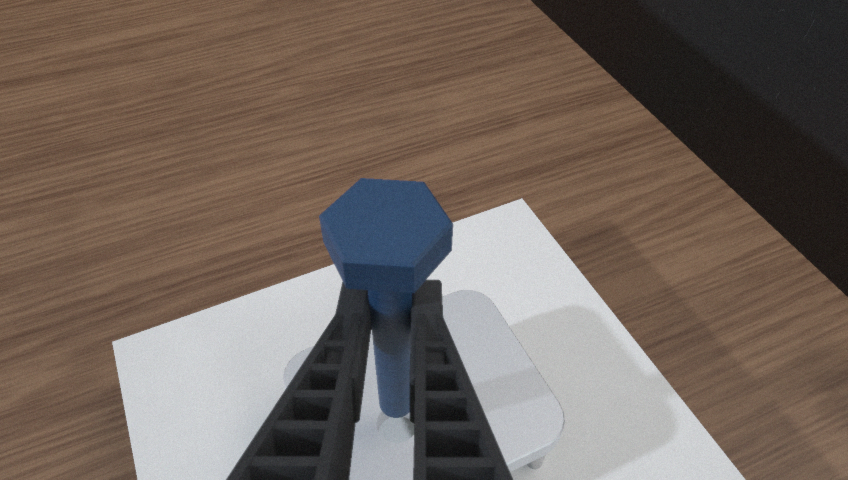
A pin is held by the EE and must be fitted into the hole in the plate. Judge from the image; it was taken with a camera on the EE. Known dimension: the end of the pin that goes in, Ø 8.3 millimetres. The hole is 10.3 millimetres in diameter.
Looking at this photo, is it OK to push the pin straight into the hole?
Yes. It's lined up and straight, so push it straight in.
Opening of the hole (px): [397, 423]
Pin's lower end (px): [396, 401]
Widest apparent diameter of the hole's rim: 41 px
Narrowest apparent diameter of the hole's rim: 38 px
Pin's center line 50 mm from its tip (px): [388, 269]
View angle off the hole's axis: 25°
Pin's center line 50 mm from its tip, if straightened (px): [389, 274]
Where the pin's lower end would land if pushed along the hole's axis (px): [397, 421]
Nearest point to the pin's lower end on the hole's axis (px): [396, 404]
